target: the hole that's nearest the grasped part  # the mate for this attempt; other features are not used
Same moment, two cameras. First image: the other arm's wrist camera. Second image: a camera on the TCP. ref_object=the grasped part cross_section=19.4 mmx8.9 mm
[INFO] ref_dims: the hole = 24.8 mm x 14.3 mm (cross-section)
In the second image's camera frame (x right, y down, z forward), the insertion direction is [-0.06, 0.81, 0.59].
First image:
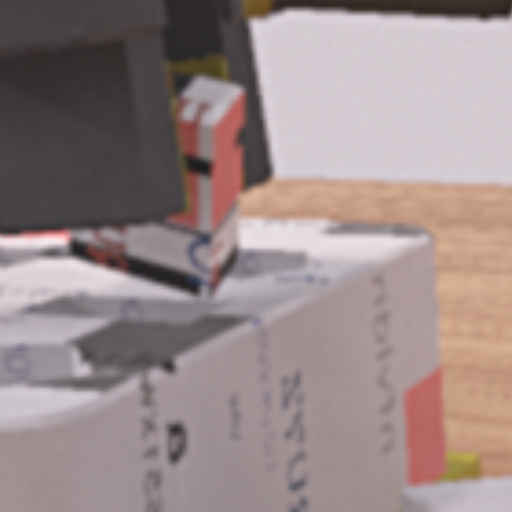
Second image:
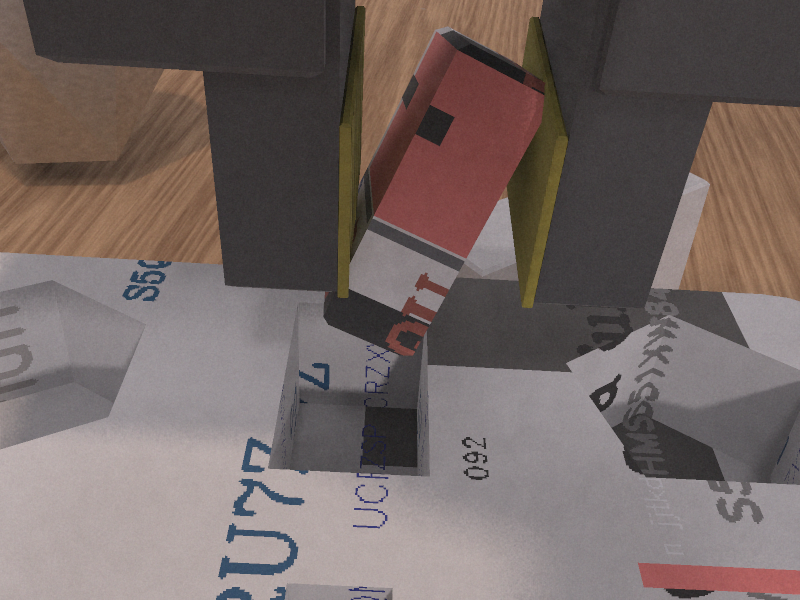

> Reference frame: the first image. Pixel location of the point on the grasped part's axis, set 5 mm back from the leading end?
[153, 232]
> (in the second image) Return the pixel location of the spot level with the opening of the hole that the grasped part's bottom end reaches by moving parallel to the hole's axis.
[361, 348]
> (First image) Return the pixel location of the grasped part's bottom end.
[152, 264]
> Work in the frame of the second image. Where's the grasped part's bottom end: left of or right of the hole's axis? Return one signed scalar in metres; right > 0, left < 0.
0.000
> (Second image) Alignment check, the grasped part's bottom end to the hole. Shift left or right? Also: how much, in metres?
0.000 m
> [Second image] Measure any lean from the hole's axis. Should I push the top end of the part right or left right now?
Left
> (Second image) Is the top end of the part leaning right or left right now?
Right
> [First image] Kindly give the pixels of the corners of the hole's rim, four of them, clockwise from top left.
[10, 313], [63, 293], [233, 302], [187, 323]
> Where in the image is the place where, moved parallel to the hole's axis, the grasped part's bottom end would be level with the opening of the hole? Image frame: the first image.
[155, 310]
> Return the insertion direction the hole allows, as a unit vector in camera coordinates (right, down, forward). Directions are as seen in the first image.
[0.06, 1.00, 0.02]
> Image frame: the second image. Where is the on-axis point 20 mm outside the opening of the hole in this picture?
[363, 204]
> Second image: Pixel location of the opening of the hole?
[356, 379]
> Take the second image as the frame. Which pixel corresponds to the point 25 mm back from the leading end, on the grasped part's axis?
[481, 74]
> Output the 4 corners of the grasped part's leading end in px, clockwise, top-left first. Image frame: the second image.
[331, 260], [390, 286], [399, 355], [328, 324]
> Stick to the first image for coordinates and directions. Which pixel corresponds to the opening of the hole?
[121, 307]
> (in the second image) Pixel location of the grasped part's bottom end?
[362, 303]
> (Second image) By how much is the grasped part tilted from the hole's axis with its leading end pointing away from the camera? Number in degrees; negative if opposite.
-15
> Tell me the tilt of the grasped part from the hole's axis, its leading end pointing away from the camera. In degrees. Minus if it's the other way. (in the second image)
-15
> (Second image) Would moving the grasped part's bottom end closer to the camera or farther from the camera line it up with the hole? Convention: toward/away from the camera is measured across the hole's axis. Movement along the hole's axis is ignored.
Closer
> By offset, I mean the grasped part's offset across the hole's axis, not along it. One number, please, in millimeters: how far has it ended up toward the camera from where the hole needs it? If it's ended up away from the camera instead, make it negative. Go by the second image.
-5 mm
